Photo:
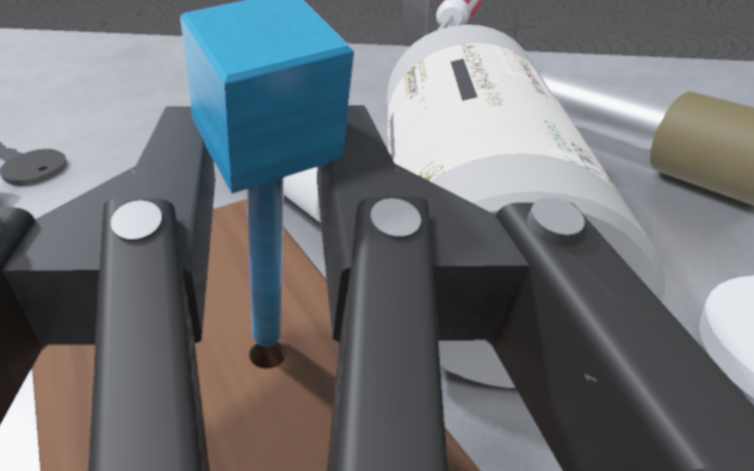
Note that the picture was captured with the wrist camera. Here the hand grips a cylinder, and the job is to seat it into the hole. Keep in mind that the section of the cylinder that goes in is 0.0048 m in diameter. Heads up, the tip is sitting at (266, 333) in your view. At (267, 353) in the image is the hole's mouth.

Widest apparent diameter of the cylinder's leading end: 29 px
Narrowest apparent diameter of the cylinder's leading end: 26 px
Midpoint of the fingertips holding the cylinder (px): (265, 145)
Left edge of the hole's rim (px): (249, 355)
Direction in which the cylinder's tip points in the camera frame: [0.00, 0.75, 0.67]
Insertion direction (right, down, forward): [0.07, 0.88, 0.46]
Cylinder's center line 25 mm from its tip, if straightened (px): (253, 207)
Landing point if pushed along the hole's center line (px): (267, 346)
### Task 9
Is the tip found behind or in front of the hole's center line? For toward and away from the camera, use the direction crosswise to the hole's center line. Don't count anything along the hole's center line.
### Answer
Behind
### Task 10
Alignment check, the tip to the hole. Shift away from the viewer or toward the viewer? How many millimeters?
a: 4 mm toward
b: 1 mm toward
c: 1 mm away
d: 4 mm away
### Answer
b
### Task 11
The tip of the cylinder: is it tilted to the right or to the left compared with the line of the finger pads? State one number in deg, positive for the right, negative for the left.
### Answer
0
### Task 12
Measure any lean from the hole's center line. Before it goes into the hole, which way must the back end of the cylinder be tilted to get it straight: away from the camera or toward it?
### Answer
The back end must be tilted 14° away from the camera.
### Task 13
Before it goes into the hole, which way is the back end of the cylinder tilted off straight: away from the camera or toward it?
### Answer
The back end is tilted 14° toward the camera.
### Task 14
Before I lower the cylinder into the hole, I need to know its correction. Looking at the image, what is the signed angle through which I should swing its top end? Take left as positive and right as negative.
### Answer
3°
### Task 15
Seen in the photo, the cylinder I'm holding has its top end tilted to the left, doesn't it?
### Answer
No
